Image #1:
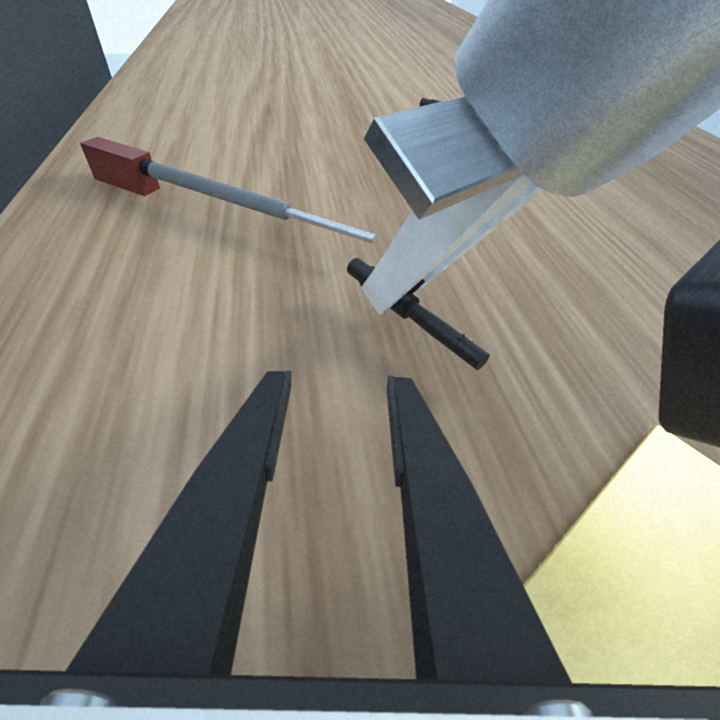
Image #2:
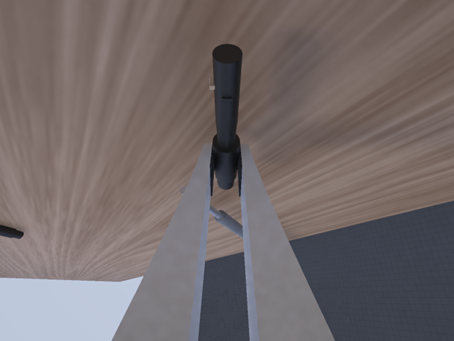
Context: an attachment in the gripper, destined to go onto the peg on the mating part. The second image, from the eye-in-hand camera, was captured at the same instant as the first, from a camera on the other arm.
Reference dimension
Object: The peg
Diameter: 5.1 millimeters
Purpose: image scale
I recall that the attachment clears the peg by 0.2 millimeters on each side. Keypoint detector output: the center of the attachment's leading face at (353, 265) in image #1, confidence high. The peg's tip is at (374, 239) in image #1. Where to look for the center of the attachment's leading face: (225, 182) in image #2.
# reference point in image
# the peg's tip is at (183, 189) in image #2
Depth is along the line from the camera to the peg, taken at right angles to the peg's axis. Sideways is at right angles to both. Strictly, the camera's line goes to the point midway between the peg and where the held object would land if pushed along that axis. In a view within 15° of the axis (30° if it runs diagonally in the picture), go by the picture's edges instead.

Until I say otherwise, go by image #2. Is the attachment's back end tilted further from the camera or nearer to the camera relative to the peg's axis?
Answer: nearer

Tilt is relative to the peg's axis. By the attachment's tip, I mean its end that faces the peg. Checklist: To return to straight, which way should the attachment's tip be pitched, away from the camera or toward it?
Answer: The tip should be pitched 16° toward the camera.

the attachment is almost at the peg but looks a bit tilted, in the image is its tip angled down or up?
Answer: its tip is angled down.

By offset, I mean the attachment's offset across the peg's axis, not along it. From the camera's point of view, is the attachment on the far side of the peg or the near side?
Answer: The near side

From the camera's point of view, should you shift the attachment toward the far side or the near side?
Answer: The far side
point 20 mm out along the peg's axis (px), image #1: (409, 250)
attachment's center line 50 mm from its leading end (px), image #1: (428, 321)
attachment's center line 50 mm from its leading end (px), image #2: (226, 123)
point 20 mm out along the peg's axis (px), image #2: (163, 176)
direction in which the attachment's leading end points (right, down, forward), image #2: [-0.01, 0.48, 0.88]
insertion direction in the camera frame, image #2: [0.37, 0.43, 0.82]
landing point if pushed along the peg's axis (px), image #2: (227, 183)
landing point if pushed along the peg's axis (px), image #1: (350, 264)

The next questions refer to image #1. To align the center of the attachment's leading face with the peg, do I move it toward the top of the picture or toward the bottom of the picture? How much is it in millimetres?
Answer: up, 15.7 mm

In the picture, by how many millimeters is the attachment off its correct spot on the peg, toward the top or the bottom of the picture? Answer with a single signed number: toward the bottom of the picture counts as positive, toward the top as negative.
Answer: +15.7 mm
